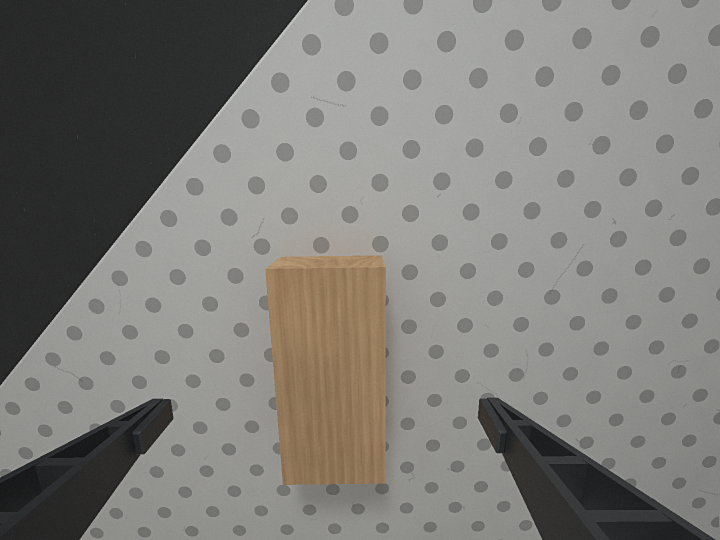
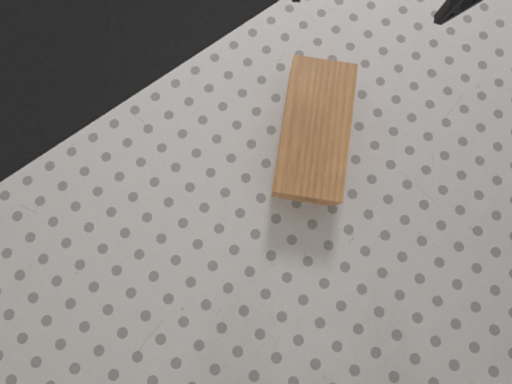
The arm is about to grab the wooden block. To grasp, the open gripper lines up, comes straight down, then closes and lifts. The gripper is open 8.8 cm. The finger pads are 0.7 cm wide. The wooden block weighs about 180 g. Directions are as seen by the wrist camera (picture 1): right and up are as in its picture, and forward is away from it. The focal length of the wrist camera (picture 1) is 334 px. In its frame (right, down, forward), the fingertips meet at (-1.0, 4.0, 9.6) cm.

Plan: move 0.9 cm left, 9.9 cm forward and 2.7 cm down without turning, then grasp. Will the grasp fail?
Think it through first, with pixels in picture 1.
Open fingertips: (252, 383) and (403, 383)
Their height above the table: 3.0 cm
Way in: clear.
The fingers overlap it by 0.3 cm from their tips.
Width at the pads: 6.2 cm
Once gripped, the pads press on it head-on.
Weight: about 180 g
Center of mass: (332, 369), 0.2 cm horizontally from the middle of where it's gripped
The pads can hold that.
Answer: No.

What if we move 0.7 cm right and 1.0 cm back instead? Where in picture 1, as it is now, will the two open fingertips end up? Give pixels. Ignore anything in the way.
(180, 424) and (520, 423)
